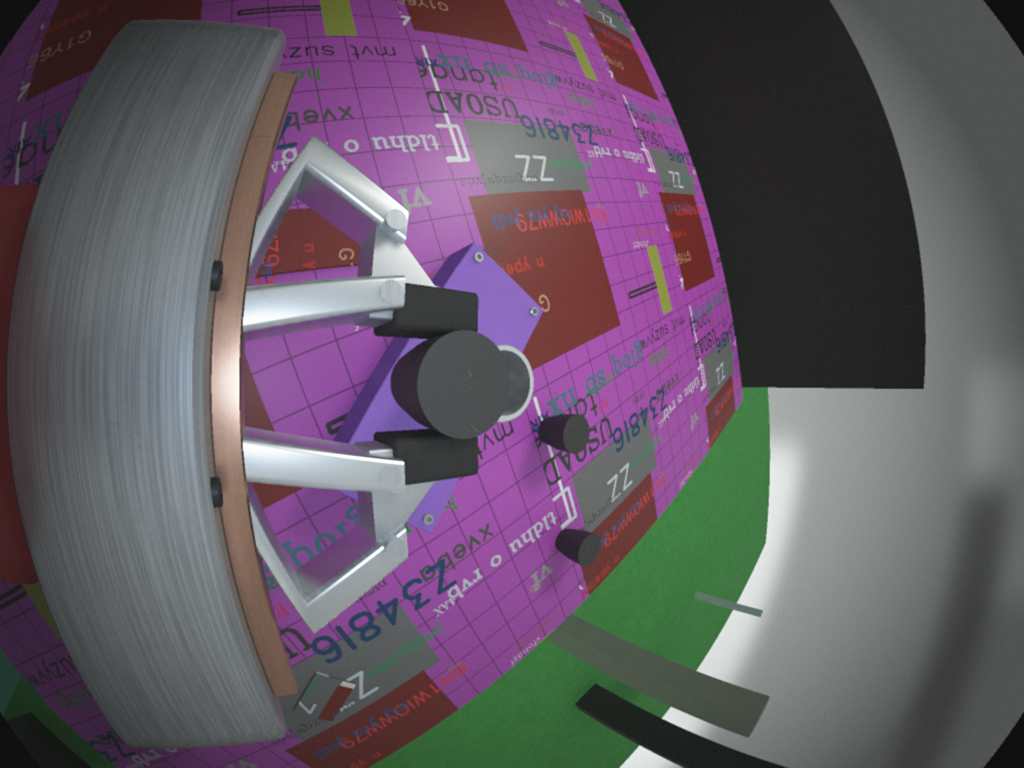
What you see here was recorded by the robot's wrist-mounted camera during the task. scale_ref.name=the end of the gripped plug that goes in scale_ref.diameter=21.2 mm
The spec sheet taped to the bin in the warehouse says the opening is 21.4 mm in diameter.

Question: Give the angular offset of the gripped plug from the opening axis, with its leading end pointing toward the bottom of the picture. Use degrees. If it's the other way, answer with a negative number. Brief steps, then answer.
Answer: Leading end at (420, 382)
20 mm back along its center line: (459, 384)
If it were straight, that would be at (459, 382)
The difference has a component of 1.7 px toward the bottom of the picture
At about 4.72 px/mm, that's 1.7 / 4.72 = 0.4 mm
Its rear end leans asin(0.4 / 20) = 1° that way, so its leading end points toward the top of the picture
Final answer: -1
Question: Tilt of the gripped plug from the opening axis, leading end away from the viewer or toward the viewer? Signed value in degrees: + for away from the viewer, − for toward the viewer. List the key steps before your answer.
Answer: If it were straight, the gripped plug would be seen about 25° from end-on
It's seen about 25° from end-on
Its rear end leans 25 - 25 = 0°
Final answer: 0
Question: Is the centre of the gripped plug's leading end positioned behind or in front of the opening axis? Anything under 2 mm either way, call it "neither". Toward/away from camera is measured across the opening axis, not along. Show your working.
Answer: Leading end at (420, 382), opening at (505, 383)
Gap along the axis ≈ 7.9 mm
Pushed straight in, it lands at (408, 382)
Its miss has a component of 97.2 px toward the viewer
Scale that way ≈ 2.87 px/mm
Offset = 97.2 / 2.87 = 33.9 mm
Final answer: In front
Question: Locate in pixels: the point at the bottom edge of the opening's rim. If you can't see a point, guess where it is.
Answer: (505, 415)
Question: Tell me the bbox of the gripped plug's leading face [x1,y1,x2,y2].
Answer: [390, 350, 447, 414]
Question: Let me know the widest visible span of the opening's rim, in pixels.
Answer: 66
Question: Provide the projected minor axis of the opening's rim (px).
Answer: 52
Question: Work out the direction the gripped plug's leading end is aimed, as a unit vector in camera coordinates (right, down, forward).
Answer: [-0.63, -0.02, 0.78]
